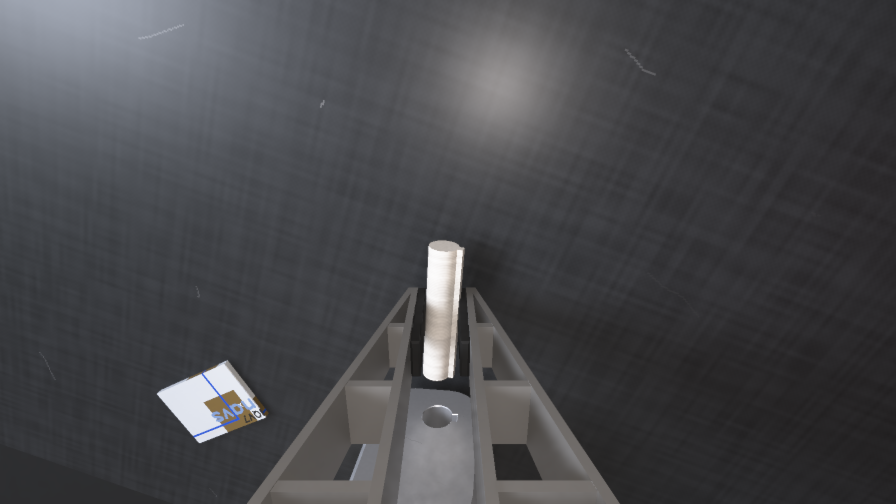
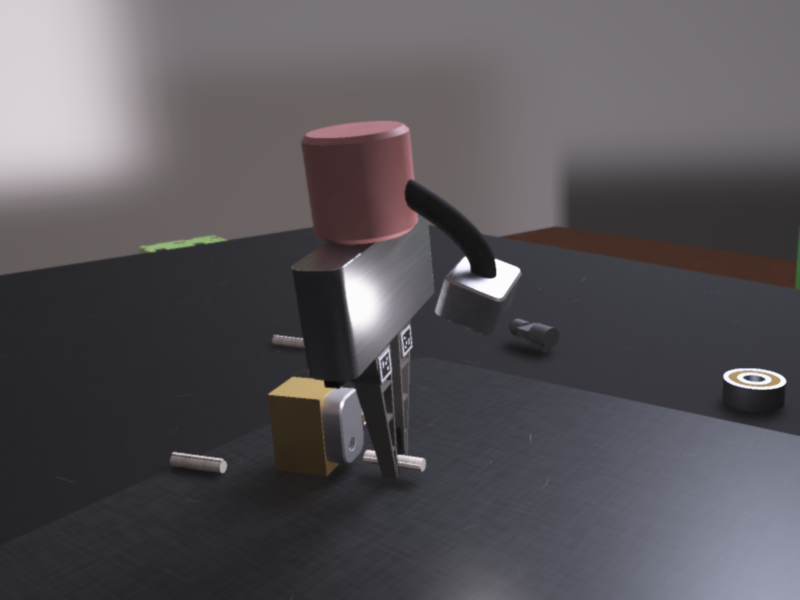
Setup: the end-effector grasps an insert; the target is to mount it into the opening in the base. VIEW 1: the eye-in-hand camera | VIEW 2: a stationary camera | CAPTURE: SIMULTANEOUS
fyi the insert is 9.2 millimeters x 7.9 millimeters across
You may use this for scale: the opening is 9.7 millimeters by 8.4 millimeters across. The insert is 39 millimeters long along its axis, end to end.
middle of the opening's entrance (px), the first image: (437, 416)
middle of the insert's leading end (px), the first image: (436, 371)
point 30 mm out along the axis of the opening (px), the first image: (436, 322)
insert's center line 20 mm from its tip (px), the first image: (440, 311)
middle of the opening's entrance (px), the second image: (352, 443)
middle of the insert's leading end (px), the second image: (366, 456)
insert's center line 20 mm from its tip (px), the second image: (394, 460)
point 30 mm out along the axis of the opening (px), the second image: (396, 448)
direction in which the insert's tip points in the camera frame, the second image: [-0.91, -0.05, 0.42]
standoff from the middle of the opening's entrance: 8.6 mm
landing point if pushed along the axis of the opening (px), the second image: (354, 454)
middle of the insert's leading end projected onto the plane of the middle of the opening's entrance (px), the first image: (436, 395)
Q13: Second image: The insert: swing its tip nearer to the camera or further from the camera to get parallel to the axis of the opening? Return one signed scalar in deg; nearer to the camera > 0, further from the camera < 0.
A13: 3
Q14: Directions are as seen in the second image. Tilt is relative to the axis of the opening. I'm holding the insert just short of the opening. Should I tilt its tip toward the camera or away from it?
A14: Toward the camera.
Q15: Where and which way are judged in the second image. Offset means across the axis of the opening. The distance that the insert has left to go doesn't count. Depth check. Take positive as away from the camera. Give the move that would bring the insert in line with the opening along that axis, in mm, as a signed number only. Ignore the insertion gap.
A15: -5.1
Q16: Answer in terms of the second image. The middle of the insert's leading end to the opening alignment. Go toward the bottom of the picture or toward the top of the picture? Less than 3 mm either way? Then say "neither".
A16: up
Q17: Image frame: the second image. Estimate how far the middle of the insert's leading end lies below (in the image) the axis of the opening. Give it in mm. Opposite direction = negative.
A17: 6.8
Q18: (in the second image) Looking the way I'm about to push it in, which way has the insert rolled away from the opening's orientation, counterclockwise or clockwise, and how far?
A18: Clockwise, 10°.
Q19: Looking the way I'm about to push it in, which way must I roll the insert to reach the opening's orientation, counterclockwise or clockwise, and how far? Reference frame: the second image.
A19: Counterclockwise, 10°.
